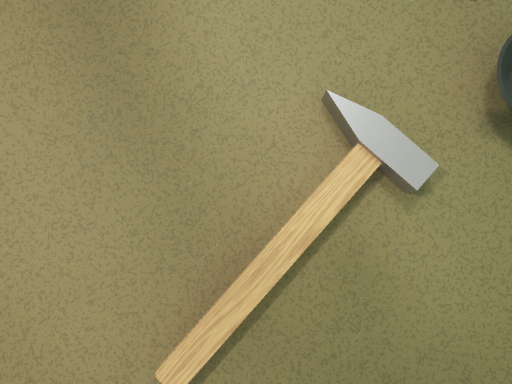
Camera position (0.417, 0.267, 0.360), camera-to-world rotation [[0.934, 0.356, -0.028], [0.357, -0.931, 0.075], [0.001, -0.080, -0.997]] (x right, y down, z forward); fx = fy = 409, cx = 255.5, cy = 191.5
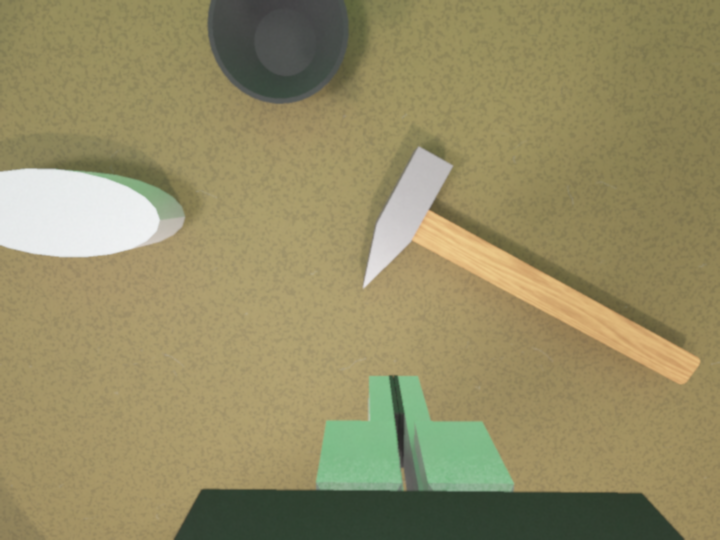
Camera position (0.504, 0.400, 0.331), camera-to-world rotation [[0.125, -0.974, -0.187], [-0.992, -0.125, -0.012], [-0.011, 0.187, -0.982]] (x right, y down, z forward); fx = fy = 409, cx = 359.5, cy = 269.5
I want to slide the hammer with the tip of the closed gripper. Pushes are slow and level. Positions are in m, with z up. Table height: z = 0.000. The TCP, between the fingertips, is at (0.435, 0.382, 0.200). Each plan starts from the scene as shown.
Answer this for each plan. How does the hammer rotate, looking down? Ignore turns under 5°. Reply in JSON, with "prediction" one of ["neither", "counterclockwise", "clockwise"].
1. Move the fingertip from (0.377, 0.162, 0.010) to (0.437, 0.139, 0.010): {"prediction": "counterclockwise"}
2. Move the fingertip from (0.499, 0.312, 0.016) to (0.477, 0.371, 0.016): {"prediction": "clockwise"}
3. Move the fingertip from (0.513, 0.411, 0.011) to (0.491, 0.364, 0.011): {"prediction": "neither"}
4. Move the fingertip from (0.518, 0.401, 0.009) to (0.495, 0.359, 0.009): {"prediction": "neither"}
